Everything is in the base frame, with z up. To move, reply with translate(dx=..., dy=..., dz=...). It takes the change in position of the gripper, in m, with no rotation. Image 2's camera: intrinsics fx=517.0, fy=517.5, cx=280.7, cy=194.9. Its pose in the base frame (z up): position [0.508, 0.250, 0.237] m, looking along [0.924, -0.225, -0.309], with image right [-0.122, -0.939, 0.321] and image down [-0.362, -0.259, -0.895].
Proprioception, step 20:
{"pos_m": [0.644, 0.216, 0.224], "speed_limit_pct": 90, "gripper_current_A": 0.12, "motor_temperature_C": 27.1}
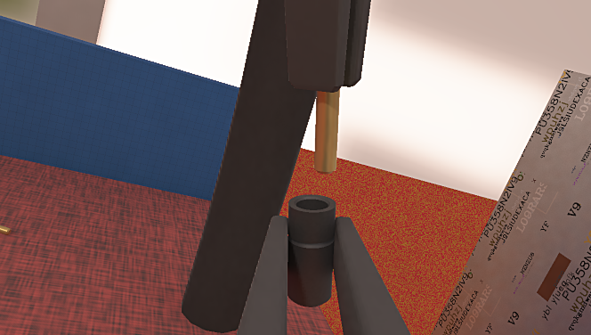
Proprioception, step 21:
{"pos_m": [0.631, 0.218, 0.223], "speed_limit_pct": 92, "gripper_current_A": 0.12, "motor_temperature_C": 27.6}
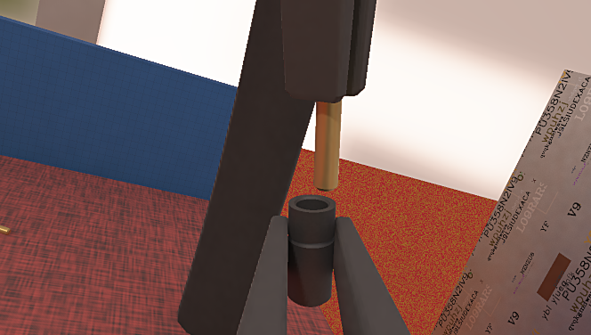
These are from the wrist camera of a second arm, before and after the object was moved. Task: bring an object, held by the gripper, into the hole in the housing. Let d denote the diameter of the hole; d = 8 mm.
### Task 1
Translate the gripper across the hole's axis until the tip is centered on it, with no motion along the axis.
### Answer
translate(dx=-0.004, dy=0.004, dz=-0.001)
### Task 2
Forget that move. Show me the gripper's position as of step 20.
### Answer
[0.644, 0.216, 0.224]
